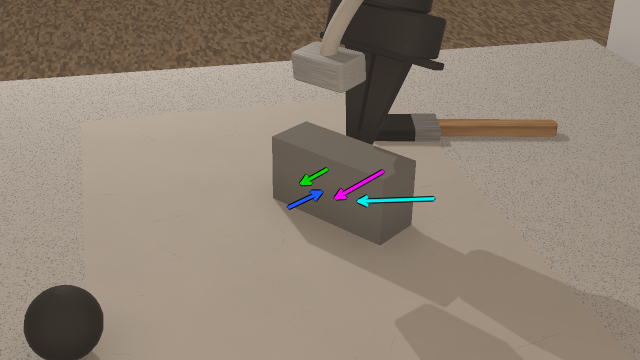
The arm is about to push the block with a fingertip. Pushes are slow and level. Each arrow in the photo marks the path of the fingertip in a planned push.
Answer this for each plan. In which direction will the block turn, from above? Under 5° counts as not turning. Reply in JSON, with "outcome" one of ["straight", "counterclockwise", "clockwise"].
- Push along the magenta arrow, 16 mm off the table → {"outcome": "straight"}
